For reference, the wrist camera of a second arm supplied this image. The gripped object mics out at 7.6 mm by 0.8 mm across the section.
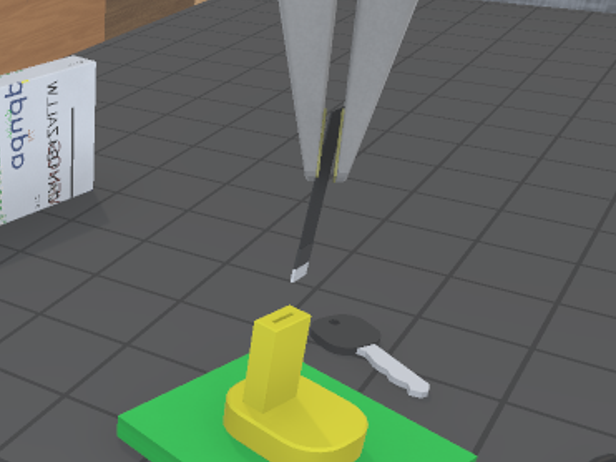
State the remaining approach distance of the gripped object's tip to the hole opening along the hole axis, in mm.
9.9 mm
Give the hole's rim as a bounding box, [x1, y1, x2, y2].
[271, 311, 294, 322]
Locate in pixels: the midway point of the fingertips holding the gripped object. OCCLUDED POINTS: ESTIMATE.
(325, 179)
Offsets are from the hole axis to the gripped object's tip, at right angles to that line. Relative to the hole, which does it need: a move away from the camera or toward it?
toward
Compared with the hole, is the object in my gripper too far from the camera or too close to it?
It's too far from the camera.
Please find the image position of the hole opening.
(283, 317)
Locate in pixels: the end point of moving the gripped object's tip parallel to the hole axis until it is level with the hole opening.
(292, 308)
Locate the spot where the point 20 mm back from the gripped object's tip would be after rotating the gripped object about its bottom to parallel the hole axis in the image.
(309, 211)
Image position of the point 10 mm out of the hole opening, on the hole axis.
(288, 285)
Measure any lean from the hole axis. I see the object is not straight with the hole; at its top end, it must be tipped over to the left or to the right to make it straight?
It must be tipped to the left.
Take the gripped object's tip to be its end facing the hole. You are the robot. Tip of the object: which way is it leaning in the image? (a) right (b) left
b
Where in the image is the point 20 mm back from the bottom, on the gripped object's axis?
(314, 210)
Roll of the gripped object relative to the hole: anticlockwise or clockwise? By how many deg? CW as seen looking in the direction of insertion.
Unclear from this view: somewhere between 2° clockwise and 26° anticlockwise. A closer look or another angle would help.
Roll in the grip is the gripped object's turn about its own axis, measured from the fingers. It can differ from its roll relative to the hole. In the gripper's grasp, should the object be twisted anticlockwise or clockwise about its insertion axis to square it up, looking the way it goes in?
Anticlockwise
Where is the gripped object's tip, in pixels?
(298, 278)
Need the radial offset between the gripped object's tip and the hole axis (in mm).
6.0
